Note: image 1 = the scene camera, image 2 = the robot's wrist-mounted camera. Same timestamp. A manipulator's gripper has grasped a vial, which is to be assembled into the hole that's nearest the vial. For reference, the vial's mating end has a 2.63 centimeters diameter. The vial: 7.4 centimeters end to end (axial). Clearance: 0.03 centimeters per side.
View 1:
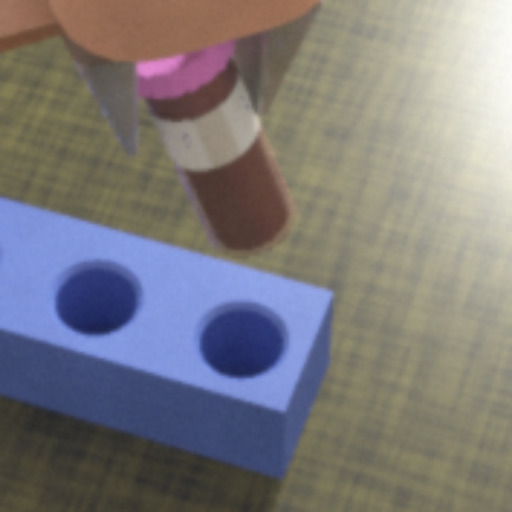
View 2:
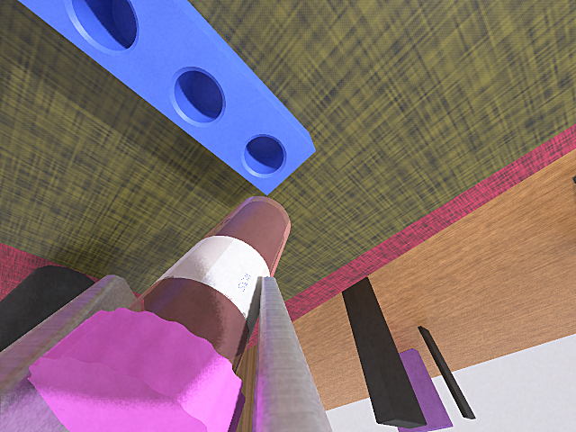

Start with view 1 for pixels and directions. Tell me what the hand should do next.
Tilt the vial's back end 17° to the right and 7° nearer to the camera, pivoting on its tip. Shift the vial 3.9 mm to the left and 3.9 mm further from the camera. Then slide it straight in.
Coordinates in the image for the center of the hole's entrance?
(241, 340)
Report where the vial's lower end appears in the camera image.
(253, 225)
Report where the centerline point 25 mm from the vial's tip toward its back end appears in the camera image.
(226, 164)
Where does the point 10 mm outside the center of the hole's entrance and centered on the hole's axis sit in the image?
(241, 321)
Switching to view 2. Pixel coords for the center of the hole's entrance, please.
(263, 157)
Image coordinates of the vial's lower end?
(262, 222)
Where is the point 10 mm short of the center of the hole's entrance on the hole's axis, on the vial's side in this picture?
(263, 163)
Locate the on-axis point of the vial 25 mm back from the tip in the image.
(242, 252)
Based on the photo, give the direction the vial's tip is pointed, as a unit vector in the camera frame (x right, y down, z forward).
[0.18, -0.40, 0.90]
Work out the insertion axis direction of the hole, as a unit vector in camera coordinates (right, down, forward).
[-0.04, -0.61, 0.79]
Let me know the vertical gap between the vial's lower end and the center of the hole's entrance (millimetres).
62.8
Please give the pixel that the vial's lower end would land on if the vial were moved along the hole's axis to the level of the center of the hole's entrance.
(267, 164)
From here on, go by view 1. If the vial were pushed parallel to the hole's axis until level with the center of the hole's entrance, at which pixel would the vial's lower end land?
(253, 350)
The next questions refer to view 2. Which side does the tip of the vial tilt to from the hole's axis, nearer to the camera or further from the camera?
further
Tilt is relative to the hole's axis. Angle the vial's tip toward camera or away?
toward
